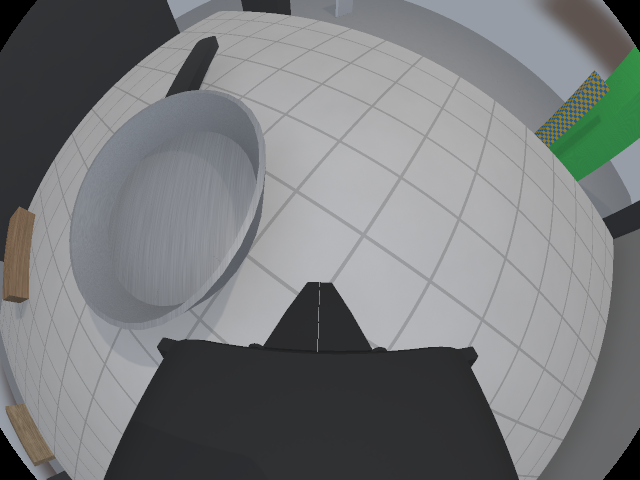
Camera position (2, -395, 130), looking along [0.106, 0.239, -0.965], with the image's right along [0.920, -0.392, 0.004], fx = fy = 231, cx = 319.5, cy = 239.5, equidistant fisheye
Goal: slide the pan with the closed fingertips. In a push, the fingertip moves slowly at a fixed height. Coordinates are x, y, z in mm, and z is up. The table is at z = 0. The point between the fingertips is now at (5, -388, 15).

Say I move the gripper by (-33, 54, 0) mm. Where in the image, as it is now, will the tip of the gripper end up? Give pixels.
(226, 217)

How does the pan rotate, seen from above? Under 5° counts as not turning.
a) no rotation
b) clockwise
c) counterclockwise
a
